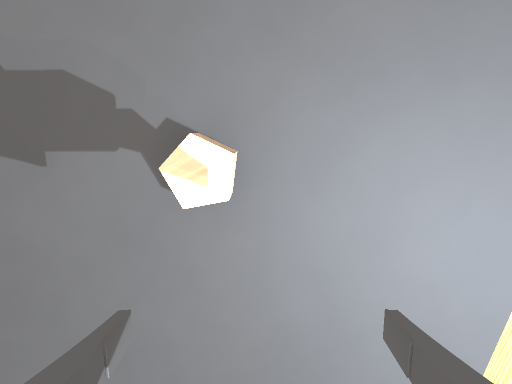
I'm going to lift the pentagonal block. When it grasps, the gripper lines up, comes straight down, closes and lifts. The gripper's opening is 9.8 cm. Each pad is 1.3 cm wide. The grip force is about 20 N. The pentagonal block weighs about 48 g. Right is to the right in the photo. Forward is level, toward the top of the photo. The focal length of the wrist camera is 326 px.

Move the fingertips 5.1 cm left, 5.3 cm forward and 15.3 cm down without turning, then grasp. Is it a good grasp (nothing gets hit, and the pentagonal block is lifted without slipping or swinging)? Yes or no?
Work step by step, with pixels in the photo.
Open fingertips: (135, 158) and (254, 157)
Their height above the table: 0.9 cm
Way in: clear.
The fingers overlap it by 2.8 cm from their tips.
Width at the pads: 5.2 cm
Once gripped, the pads press on it about 20° from head-on.
Weight: about 48 g
Center of mass: (203, 170), 0.9 cm horizontally from the middle of where it's gripped
The pads can hold that.
Answer: Yes
